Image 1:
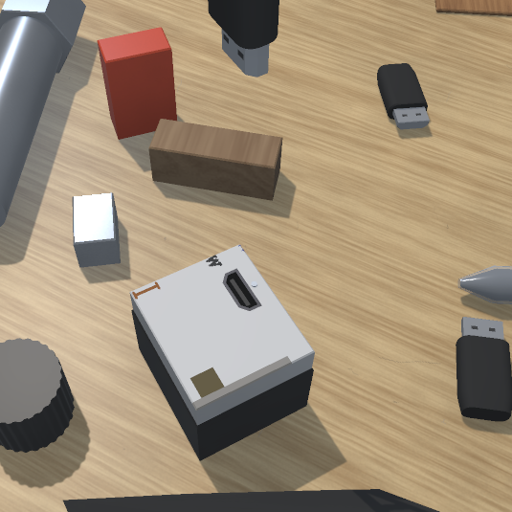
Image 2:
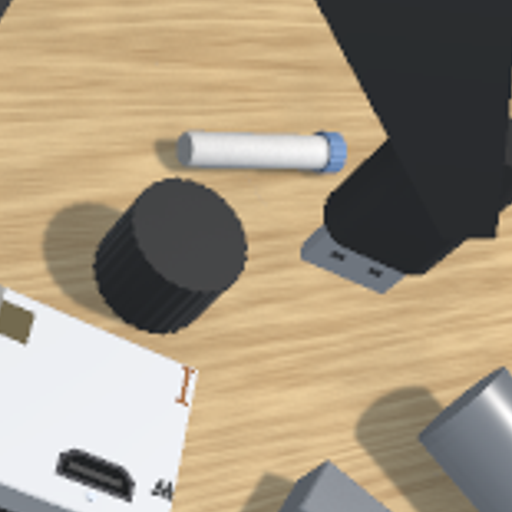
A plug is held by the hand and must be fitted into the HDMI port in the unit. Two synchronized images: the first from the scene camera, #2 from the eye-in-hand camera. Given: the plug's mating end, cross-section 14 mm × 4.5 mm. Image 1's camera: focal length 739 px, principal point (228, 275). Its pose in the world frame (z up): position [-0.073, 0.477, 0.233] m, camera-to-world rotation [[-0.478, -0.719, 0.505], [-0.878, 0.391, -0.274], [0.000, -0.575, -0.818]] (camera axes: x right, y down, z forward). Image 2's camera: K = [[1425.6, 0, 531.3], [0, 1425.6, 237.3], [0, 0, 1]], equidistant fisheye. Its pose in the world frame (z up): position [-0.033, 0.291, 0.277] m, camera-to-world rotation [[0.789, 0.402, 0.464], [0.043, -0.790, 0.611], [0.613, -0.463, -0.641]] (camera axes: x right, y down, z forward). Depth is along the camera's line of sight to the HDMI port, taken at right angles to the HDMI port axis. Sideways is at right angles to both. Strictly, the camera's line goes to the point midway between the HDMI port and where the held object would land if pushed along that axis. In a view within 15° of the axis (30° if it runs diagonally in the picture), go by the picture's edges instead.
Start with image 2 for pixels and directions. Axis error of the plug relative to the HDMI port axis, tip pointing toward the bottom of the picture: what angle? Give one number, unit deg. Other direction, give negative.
0
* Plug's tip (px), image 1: (242, 59)
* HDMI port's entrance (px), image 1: (239, 290)
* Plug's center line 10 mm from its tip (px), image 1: (242, 20)
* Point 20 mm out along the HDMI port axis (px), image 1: (240, 253)
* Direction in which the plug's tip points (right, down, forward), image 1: [0.01, 0.57, 0.82]
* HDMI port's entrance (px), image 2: (96, 473)
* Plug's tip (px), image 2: (342, 265)
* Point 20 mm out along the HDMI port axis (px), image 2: (138, 435)
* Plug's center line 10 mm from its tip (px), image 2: (379, 232)
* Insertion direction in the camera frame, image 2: [-0.61, 0.46, 0.64]
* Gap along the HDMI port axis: 89.3 mm
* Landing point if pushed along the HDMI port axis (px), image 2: (102, 475)
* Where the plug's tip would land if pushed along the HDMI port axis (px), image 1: (238, 288)
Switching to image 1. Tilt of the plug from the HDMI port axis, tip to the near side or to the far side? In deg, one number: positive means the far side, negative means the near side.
0
